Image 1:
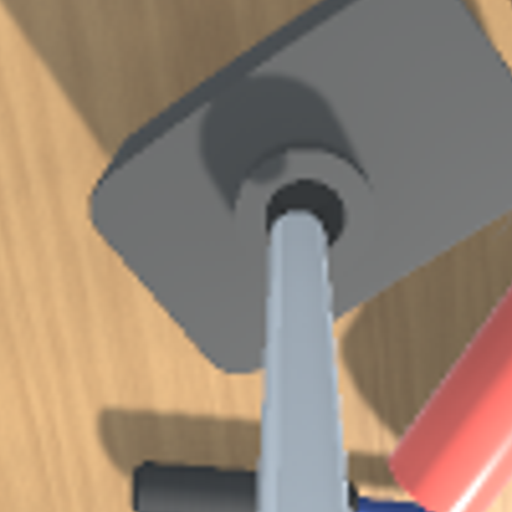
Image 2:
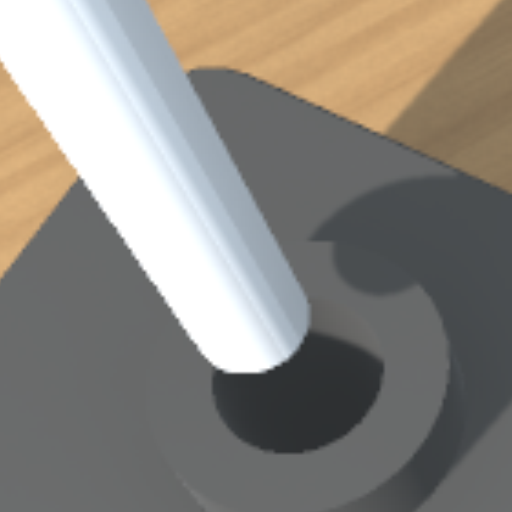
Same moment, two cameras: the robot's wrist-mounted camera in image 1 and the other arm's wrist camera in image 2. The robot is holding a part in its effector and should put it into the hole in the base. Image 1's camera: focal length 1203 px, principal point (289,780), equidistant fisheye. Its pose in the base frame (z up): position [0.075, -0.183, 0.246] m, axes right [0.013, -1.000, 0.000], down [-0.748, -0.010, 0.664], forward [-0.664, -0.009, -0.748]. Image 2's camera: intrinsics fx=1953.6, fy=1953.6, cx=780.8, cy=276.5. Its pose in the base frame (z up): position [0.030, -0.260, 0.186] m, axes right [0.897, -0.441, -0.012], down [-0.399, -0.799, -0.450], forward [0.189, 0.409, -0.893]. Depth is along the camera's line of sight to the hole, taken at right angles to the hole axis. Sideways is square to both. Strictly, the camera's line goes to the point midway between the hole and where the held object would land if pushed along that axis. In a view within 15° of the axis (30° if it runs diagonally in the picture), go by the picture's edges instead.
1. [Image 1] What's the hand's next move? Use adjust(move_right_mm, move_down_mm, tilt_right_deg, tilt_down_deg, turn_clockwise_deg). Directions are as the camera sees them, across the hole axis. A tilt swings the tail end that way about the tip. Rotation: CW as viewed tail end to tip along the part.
adjust(1.4, -1.1, 0, 0, 0)
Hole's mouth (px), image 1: (305,217)
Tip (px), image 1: (297,236)
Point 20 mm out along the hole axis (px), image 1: (307,250)
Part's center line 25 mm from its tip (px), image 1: (298,284)
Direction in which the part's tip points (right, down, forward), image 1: [0.00, -0.67, 0.74]
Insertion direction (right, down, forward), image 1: [0.00, -0.66, 0.75]
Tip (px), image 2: (252,321)
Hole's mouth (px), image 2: (298,374)
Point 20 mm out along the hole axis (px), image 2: (230,256)
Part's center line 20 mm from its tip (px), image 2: (172,190)
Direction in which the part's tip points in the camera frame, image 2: [0.02, 0.45, 0.89]
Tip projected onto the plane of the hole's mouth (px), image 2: (278,365)
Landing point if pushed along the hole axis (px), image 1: (297,223)
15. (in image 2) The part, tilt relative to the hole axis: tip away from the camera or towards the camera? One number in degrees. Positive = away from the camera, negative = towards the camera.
0
